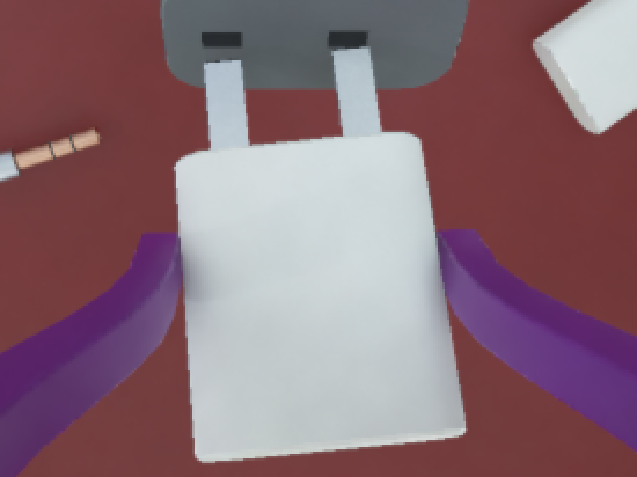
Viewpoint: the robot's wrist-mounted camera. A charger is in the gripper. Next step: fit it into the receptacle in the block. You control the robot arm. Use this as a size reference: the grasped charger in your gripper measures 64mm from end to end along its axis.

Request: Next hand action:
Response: Swing the charger's tail end 4 degrees left and 12 degrees toward the camera, pivoting on its tip. Twist it 3 degrees clockwise, as seen from its tail end. Then slide it straight in.

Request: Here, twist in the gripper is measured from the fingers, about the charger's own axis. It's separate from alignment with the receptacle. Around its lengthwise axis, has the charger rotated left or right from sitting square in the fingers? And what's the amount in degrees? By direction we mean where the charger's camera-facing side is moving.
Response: 2 degrees left

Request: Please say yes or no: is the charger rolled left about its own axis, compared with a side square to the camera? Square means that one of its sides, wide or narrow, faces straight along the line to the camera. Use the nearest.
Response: No
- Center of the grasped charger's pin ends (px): [286, 57]
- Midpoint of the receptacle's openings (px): [284, 39]
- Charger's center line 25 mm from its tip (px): [302, 196]
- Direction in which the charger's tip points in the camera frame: [-0.09, -0.93, 0.35]
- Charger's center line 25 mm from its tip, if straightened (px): [290, 185]
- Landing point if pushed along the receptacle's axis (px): [285, 39]
